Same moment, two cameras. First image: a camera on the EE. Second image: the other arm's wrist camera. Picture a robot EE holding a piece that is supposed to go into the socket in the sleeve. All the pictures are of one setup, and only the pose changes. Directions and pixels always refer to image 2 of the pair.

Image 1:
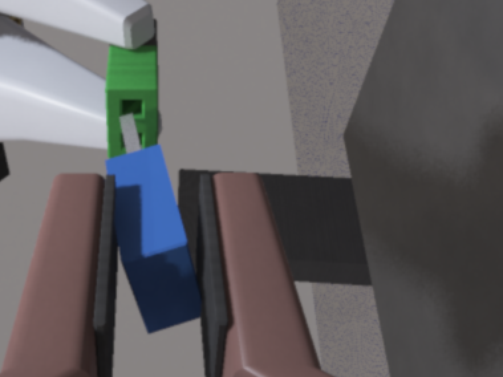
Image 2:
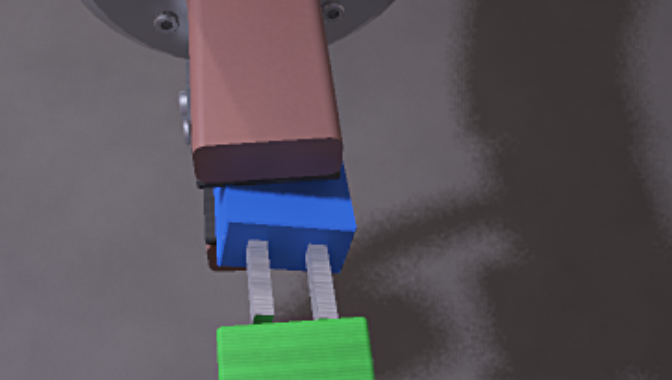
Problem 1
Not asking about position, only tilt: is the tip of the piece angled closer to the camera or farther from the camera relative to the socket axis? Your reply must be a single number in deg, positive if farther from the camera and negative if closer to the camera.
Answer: -10
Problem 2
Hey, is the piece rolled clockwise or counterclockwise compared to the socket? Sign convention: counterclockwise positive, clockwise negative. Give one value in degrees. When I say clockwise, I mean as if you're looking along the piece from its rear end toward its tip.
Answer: +12
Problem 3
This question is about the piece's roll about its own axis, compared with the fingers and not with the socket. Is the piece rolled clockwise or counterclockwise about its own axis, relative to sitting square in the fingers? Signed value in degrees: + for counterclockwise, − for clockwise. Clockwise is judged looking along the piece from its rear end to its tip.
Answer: +12
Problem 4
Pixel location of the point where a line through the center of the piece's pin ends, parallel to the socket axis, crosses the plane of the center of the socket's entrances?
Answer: (296, 338)

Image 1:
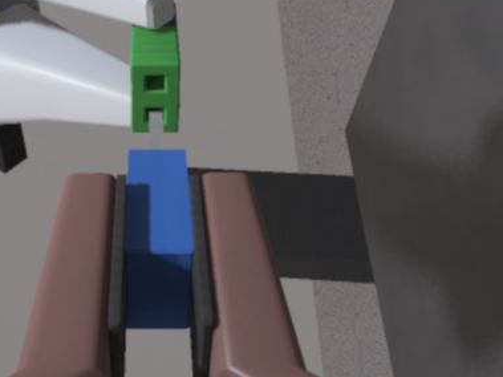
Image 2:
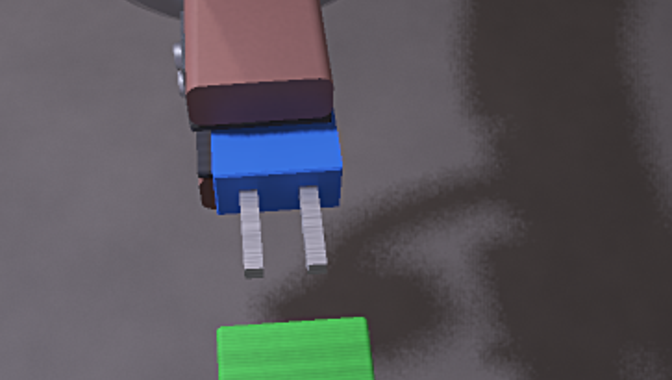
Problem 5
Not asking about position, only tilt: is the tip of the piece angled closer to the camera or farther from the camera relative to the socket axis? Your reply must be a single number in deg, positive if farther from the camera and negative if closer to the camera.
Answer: 0
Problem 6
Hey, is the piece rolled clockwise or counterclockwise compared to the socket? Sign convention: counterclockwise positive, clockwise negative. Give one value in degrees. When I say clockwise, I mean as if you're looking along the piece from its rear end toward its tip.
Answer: 0
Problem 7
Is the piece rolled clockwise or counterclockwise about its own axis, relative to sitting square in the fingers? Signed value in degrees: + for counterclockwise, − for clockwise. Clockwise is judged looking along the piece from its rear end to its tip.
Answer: 0
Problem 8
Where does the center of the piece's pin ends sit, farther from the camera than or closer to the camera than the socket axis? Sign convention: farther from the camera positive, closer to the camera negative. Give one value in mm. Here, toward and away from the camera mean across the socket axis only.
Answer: 0.0
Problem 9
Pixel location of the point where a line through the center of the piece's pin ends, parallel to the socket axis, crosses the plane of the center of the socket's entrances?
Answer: (291, 338)

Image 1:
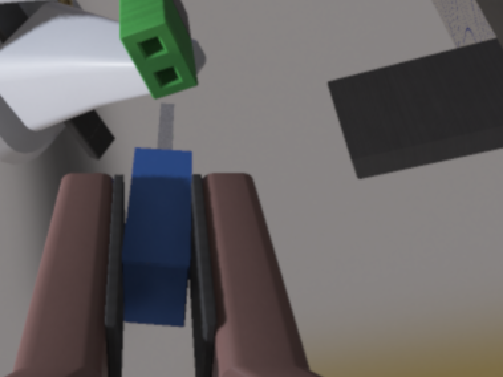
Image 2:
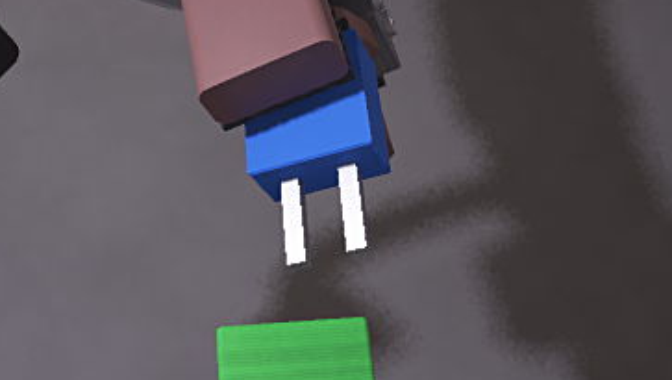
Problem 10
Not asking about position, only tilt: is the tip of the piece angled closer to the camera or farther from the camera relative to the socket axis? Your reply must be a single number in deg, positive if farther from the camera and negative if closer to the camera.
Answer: +7
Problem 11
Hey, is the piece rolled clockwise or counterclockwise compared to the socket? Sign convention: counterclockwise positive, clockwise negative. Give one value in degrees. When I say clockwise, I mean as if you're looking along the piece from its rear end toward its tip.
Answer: -23
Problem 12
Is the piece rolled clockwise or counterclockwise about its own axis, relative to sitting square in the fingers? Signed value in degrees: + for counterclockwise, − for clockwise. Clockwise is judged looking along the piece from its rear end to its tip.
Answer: 0
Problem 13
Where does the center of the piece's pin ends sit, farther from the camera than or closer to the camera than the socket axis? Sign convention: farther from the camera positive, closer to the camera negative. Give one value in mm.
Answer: -1.0
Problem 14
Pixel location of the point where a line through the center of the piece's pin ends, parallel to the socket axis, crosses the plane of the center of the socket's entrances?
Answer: (337, 330)

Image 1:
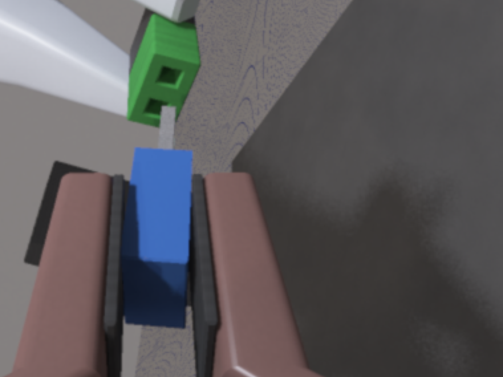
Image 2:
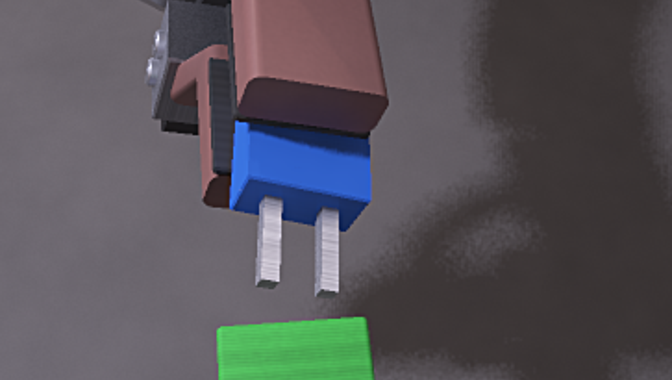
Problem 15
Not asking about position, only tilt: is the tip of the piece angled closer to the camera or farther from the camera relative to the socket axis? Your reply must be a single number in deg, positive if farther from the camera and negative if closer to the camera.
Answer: +3
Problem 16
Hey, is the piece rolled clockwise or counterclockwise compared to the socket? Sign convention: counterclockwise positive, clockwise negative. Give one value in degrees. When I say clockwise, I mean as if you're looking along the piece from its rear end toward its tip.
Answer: +18
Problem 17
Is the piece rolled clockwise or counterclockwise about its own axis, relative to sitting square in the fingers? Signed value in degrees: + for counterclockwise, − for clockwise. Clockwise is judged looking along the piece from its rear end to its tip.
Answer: +1
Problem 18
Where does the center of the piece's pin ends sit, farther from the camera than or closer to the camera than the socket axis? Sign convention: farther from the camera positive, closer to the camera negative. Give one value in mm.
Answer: +1.4
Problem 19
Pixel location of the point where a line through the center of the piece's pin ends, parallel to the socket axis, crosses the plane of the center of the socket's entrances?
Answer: (302, 342)

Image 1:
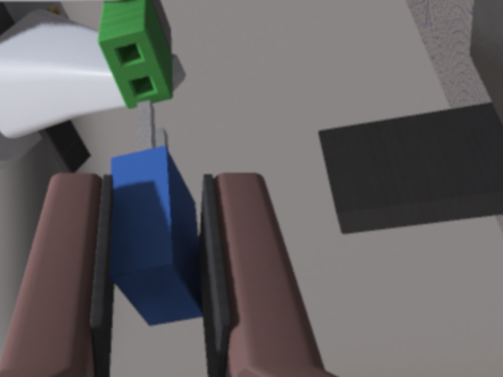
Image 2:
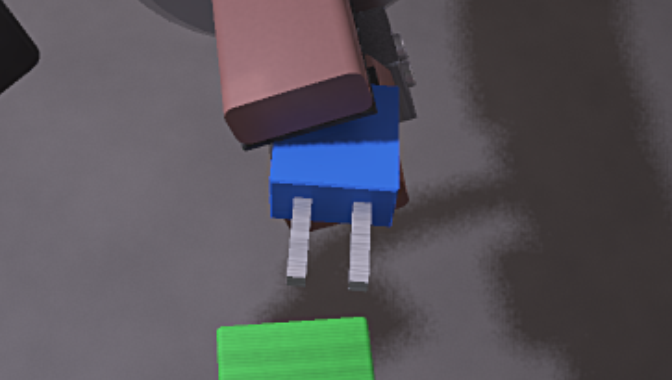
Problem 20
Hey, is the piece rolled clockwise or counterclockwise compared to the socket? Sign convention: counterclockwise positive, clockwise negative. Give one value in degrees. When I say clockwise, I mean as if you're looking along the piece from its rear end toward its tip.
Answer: +1
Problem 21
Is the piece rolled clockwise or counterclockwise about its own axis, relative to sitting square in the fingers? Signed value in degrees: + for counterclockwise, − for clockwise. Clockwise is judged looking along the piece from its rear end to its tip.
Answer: +19
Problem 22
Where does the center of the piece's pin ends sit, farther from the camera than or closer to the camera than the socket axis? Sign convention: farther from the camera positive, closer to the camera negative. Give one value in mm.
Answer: +2.1
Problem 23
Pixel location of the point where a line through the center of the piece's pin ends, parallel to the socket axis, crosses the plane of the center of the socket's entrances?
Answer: (333, 341)

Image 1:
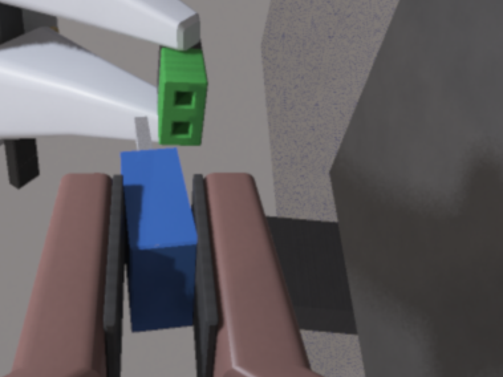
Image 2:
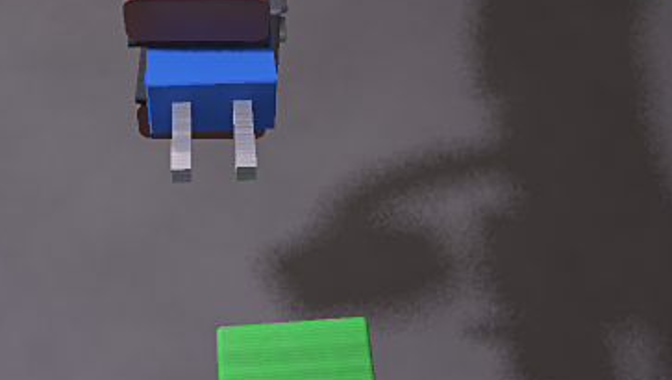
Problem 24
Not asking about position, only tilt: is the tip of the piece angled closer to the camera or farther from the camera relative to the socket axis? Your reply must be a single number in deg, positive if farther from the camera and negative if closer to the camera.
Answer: -6
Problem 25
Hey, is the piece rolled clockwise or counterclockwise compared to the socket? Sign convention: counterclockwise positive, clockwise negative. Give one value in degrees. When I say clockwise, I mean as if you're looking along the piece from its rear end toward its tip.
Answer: +3
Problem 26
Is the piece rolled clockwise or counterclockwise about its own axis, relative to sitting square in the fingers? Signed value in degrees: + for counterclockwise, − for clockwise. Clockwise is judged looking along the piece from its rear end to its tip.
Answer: 0
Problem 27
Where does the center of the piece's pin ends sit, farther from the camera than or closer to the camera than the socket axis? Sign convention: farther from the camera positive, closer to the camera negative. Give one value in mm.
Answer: -9.5
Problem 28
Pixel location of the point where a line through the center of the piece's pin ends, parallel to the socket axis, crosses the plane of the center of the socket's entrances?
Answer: (220, 306)
